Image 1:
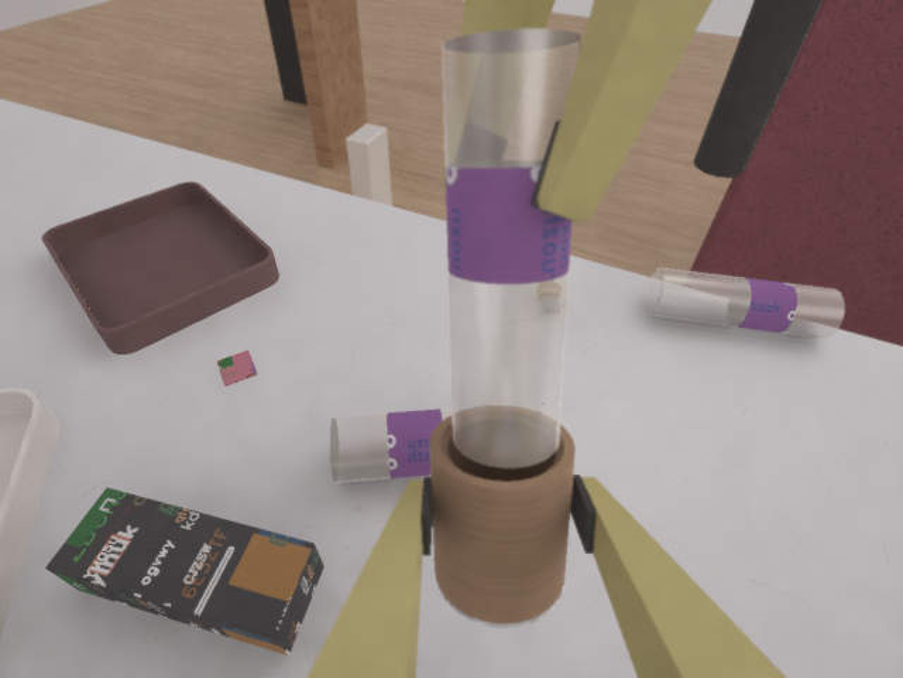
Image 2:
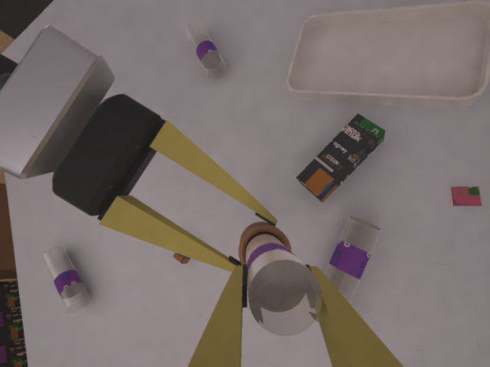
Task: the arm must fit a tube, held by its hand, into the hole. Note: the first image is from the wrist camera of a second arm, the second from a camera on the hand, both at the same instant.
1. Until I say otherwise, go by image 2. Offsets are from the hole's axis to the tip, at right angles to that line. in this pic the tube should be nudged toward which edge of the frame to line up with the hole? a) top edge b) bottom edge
a
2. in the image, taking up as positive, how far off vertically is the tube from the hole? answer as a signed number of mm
-1.5 mm
